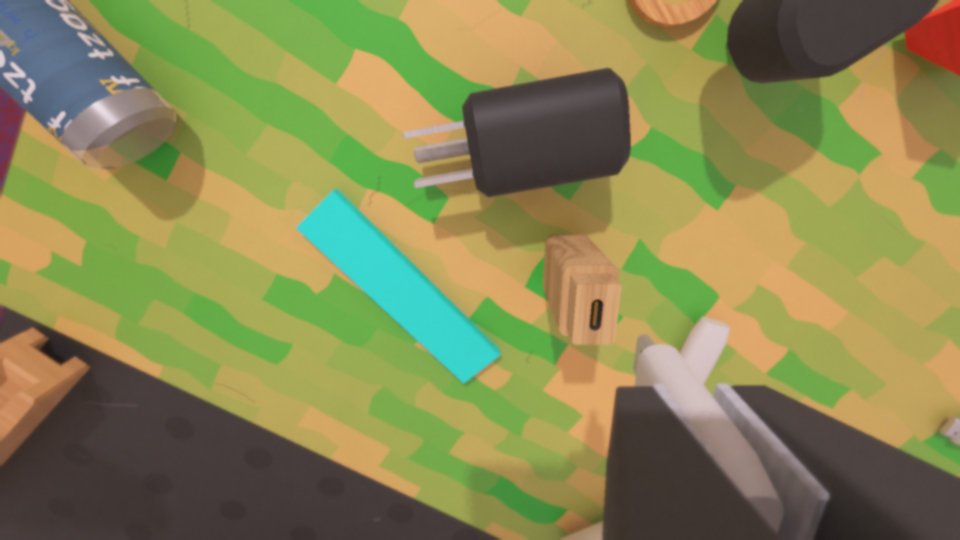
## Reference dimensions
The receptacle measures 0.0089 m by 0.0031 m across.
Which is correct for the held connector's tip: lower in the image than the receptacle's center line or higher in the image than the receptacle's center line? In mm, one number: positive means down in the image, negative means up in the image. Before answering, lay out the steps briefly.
Tip at (641, 353), receptacle at (596, 315)
Gap along the axis ≈ 30.1 mm
Pushed straight in, it lands at (597, 289)
Its miss has a component of 25.6 px up in the image
Scale that way ≈ 3.65 px/mm
Offset = 25.6 / 3.65 = 7.0 mm
So: -7.0
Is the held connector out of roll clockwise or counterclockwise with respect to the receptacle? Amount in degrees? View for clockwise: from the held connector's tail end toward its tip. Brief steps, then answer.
Across its tip, its midline runs from (634, 353) to (648, 353)
Matched to the receptacle, that would run from (634, 353) to (648, 353)
So it's rolled about 0°
So: 0°
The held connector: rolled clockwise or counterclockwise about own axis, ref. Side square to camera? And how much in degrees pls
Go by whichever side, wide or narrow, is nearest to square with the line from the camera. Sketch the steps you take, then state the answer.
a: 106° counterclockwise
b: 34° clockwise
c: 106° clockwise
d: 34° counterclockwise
Across its tip, its midline runs from (634, 353) to (648, 353)
Square to the camera, that would run from (635, 356) to (647, 350)
So it's rolled about 34° clockwise
So: b
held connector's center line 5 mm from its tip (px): (650, 368)
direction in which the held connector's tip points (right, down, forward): [0.02, -0.34, 0.94]
